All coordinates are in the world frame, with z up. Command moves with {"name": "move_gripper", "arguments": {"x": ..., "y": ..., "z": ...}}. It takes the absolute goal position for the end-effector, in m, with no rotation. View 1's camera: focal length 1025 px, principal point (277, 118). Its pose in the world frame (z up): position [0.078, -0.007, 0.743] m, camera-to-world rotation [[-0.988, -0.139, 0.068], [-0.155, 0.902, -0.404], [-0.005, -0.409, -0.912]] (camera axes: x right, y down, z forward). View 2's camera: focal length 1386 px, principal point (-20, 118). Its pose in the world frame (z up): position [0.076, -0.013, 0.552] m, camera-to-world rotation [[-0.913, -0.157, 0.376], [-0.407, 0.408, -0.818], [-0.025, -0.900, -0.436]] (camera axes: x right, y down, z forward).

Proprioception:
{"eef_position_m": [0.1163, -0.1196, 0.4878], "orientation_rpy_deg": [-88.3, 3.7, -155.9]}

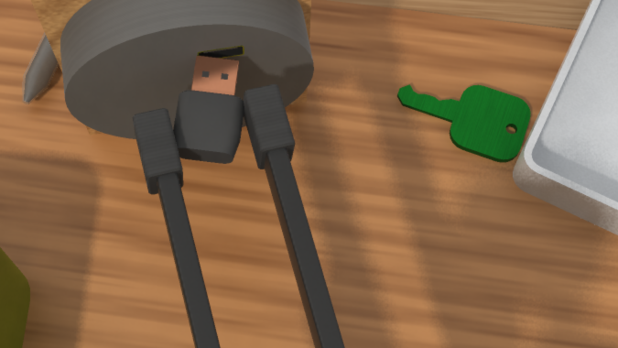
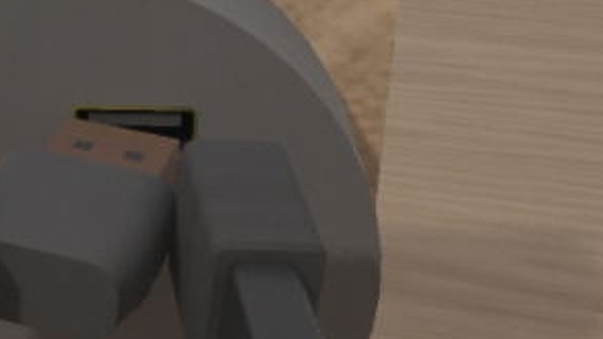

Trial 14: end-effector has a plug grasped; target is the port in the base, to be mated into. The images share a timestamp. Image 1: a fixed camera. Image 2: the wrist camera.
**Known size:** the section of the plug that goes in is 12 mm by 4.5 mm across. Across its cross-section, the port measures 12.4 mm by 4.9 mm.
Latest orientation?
[-88.3, 3.7, -155.9]

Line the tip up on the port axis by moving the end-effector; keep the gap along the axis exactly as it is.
{"name": "move_gripper", "arguments": {"x": 0.1151, "y": -0.1200, "z": 0.4889}}
